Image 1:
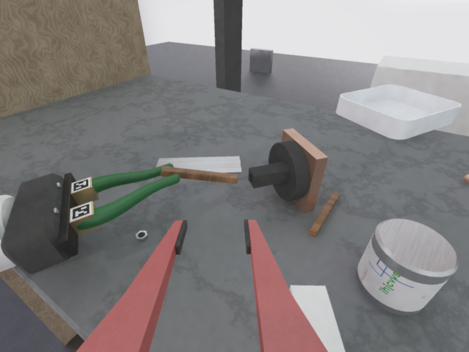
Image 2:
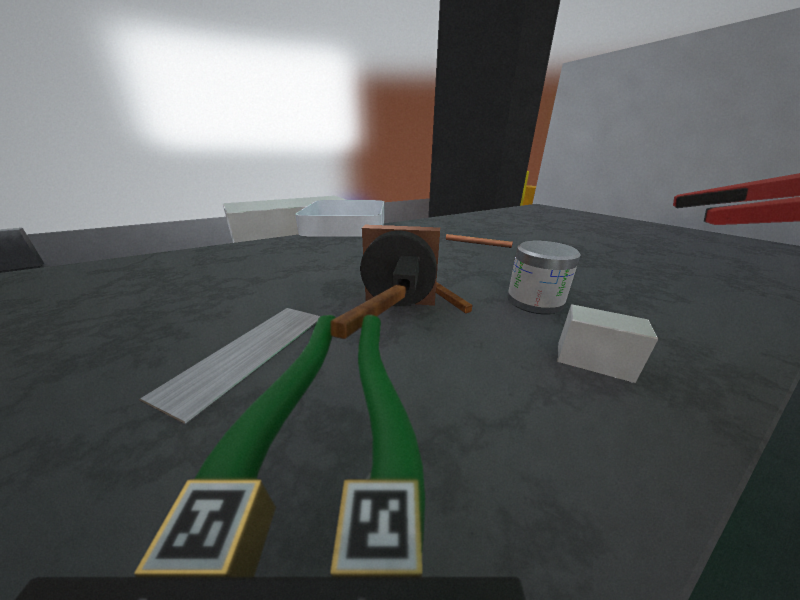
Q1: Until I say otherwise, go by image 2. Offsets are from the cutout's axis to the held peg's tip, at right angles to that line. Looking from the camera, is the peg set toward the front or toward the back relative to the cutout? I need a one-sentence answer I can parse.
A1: It is set toward the front.

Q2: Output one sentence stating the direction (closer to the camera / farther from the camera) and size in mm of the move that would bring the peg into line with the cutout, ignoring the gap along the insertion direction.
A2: Move it 1.8 mm farther from the camera.

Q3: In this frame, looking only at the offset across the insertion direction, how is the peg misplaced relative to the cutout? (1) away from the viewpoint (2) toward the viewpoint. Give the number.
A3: 2

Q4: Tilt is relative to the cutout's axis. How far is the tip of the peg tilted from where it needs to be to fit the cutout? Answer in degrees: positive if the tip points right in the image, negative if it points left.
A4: +16°

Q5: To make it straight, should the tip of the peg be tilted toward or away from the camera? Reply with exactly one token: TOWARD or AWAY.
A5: TOWARD

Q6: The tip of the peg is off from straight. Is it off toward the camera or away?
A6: away

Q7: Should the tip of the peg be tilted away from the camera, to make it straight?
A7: No
